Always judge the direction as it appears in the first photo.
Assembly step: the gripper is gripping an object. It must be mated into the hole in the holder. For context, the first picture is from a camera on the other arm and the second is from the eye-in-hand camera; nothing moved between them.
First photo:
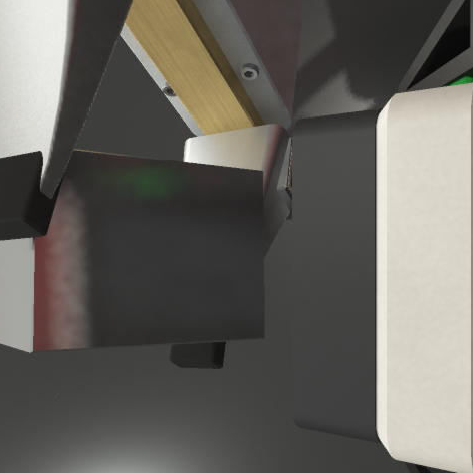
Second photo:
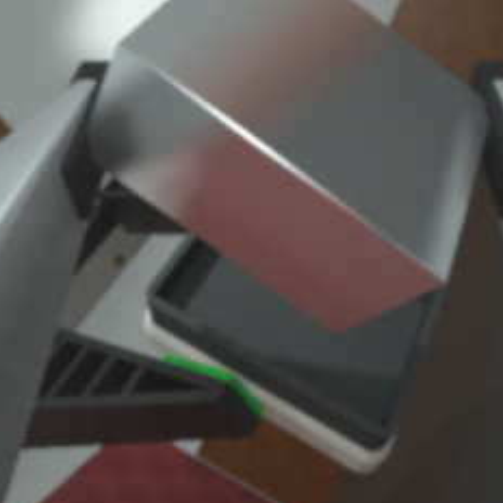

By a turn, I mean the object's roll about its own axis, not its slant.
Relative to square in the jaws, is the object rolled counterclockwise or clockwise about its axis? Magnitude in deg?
counterclockwise, 27°
